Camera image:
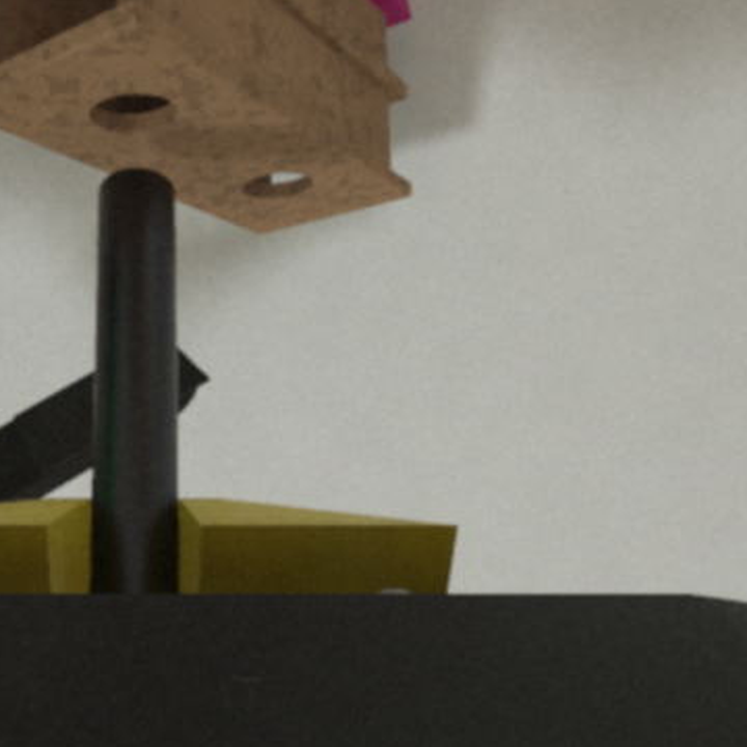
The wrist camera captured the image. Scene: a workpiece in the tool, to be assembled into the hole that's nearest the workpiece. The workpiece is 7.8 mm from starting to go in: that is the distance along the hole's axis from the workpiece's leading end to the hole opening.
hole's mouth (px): (133, 114)
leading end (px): (136, 194)
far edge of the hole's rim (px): (134, 132)
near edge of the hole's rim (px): (132, 93)
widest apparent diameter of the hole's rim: 88 px
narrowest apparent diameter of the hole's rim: 38 px
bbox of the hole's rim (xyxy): [89, 93, 177, 132]
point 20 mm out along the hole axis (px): (140, 275)
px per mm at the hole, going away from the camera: 3.5
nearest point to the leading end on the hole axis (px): (136, 177)
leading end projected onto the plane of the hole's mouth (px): (133, 134)
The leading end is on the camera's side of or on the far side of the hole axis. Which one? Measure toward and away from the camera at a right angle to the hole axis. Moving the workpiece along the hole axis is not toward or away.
far side
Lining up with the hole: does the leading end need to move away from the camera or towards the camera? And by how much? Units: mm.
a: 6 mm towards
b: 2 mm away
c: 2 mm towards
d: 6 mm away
a
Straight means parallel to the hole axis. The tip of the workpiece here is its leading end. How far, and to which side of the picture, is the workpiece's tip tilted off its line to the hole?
2° to the right
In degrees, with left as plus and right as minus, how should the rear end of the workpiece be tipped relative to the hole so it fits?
-2°
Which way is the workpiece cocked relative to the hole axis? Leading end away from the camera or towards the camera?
away
